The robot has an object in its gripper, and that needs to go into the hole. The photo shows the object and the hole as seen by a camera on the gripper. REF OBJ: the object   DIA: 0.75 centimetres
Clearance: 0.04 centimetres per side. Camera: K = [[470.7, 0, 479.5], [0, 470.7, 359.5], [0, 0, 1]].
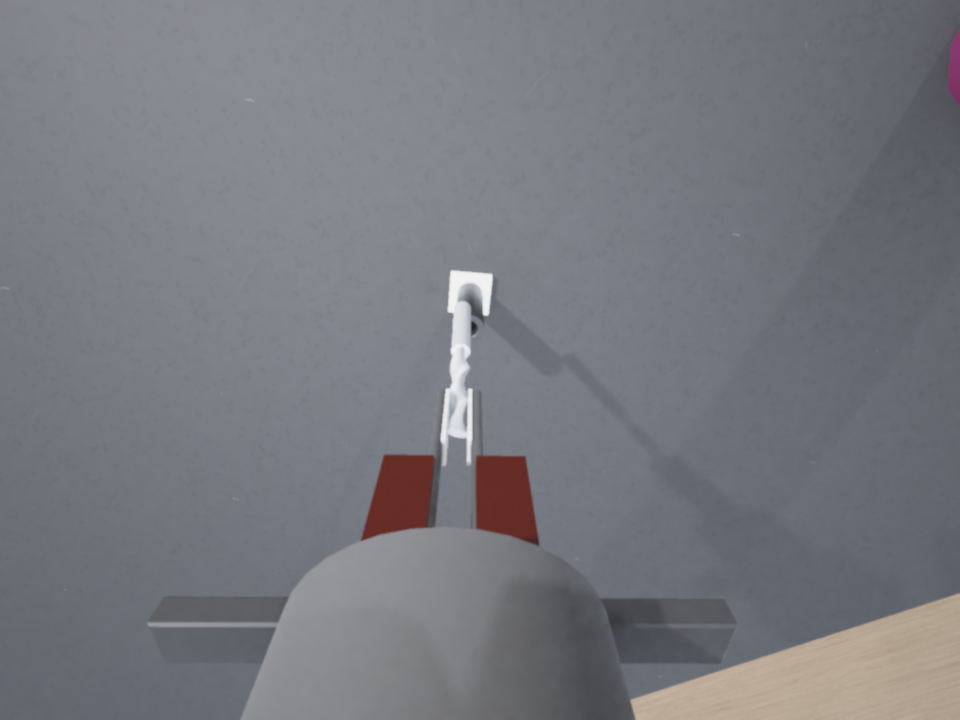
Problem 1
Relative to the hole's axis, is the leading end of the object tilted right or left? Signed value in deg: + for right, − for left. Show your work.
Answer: Leading end at (462, 307)
50 mm back along its center line: (460, 372)
If it were straight, that would be at (459, 355)
The difference has a component of 0.8 px right
At about 2.68 px/mm, that's 0.8 / 2.68 = 0.3 mm
Its back end leans asin(0.3 / 50) = 0° that way
Answer: 0
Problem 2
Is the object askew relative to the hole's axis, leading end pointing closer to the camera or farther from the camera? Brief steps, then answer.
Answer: Leading end at (462, 307)
50 mm back along its center line: (460, 372)
If it were straight, that would be at (459, 355)
The difference has a component of 17.8 px farther from the camera
At about 2.39 px/mm, that's 17.8 / 2.39 = 7.4 mm
Its back end leans asin(7.4 / 50) = 9° that way, so its leading end points closer to the camera
Answer: closer
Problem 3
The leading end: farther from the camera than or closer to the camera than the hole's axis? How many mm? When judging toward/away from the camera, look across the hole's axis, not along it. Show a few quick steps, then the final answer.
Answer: Leading end at (462, 307), hole at (469, 329)
Gap along the axis ≈ 13.2 mm
Pushed straight in, it lands at (463, 298)
Its miss has a component of 30.9 px closer to the camera
Scale that way ≈ 1.89 px/mm
Offset = 30.9 / 1.89 = 16.3 mm
Answer: closer, 16.3 mm
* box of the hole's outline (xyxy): [461, 321, 477, 336]
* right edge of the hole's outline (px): (477, 329)
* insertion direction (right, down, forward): [-0.01, -0.45, 0.89]
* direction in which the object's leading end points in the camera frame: [-0.01, -0.58, 0.82]
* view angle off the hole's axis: 23°
